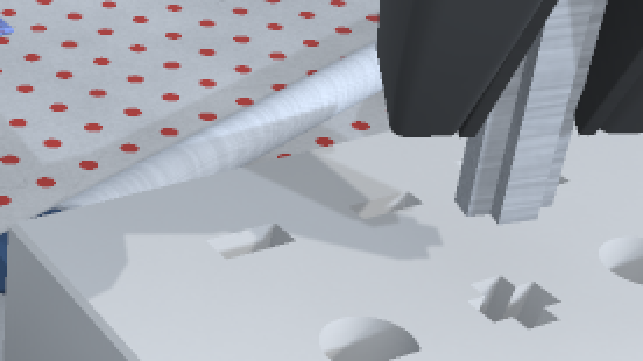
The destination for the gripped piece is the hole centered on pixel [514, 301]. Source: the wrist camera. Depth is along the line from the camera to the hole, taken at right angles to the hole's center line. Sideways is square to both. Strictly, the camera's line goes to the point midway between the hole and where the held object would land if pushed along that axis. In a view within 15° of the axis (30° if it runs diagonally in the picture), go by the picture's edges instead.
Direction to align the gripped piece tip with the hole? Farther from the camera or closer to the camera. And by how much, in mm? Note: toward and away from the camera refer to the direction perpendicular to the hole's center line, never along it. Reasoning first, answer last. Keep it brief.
Tip at (502, 203), hole at (514, 301)
Gap along the axis ≈ 6.1 mm
Pushed straight in, it lands at (481, 255)
Its miss has a component of 37.3 px farther from the camera
Scale that way ≈ 4.98 px/mm
Offset = 37.3 / 4.98 = 7.5 mm
Answer: Closer, 7.5 mm
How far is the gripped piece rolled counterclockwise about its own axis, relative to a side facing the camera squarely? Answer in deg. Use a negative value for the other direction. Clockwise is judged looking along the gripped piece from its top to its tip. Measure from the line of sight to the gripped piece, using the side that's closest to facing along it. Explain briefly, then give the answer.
Across its tip, its midline runs from (460, 208) to (544, 197)
Square to the camera, that would run from (458, 200) to (547, 206)
So it's rolled about 25° counterclockwise
Answer: 25
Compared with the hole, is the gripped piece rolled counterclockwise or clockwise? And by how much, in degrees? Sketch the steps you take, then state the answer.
Across its tip, its midline runs from (460, 208) to (544, 197)
Matched to the hole, that would run from (468, 215) to (535, 191)
So it's rolled about 23° clockwise
Answer: Clockwise, 23°
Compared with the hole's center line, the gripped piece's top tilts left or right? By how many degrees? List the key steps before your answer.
Tip at (502, 203)
10 mm back along its center line: (525, 106)
If it were straight, that would be at (540, 108)
The difference has a component of 14.8 px left
At about 10.61 px/mm, that's 14.8 / 10.61 = 1.4 mm
Its top leans asin(1.4 / 10) = 8° that way, so its tip points right
Answer: Left, 8°
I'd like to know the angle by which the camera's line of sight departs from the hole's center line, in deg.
60°
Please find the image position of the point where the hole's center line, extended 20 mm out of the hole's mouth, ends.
(597, 111)
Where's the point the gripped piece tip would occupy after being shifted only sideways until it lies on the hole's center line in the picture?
(537, 249)
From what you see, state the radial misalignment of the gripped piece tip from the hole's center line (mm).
8.9 mm
